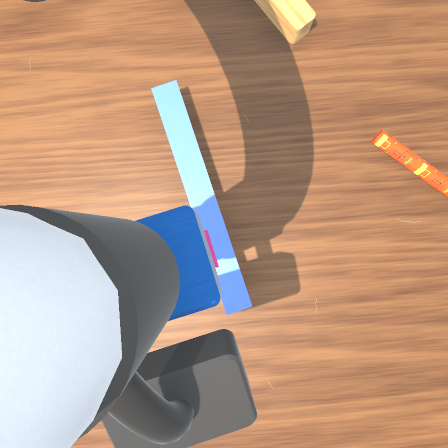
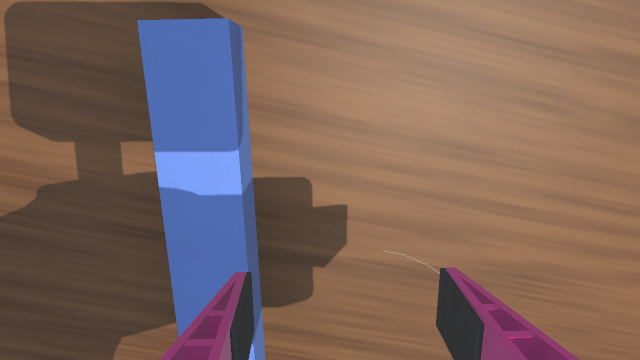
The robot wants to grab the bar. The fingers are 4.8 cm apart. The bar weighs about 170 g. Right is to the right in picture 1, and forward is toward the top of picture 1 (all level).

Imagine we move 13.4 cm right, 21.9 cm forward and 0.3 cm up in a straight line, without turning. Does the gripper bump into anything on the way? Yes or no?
No
